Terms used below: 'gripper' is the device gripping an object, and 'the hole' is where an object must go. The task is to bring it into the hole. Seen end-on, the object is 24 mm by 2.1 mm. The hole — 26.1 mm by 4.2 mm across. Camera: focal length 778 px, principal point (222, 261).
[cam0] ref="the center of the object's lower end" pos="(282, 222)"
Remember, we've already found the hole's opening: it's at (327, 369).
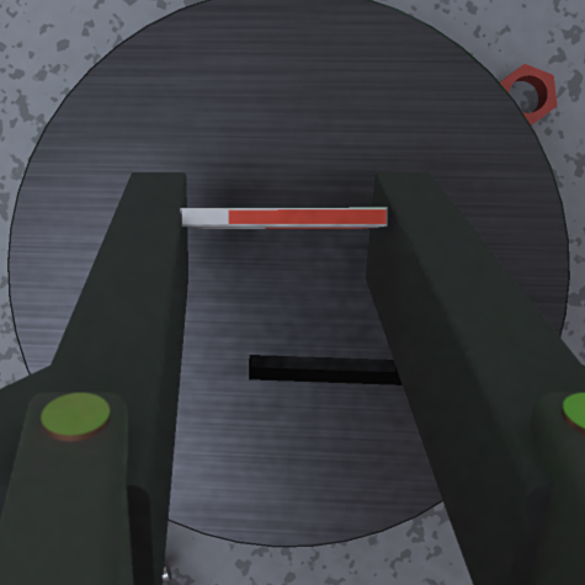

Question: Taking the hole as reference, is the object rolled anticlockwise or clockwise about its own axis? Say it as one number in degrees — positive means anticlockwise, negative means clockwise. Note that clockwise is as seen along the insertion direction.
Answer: 1
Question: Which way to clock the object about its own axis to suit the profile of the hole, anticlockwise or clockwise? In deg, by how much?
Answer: Clockwise, 1°
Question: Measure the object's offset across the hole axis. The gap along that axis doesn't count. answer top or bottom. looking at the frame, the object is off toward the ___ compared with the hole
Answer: top
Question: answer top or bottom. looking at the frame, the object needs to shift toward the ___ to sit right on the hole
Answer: bottom
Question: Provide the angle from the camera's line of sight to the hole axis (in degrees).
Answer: 10°
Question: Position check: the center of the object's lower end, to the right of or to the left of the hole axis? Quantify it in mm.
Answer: Left, 8 mm
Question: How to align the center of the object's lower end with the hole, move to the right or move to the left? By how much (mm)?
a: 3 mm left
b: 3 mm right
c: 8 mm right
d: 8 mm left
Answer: c
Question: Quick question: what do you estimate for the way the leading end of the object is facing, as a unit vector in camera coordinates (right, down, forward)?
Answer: [0.07, -0.03, 1.00]
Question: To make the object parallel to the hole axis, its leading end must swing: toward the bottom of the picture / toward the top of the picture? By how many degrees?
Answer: 0°
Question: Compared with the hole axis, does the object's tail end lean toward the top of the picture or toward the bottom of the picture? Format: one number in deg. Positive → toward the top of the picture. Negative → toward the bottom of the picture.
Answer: 0
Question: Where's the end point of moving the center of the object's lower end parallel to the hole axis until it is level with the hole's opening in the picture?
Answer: (282, 223)
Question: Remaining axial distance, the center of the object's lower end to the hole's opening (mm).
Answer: Hard to tell when looking along the axis: probably 3 to 17 mm. A look from the side would help.
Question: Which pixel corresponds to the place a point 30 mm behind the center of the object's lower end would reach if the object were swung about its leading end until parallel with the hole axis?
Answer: (282, 217)
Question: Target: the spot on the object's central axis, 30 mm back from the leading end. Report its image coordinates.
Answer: (282, 217)
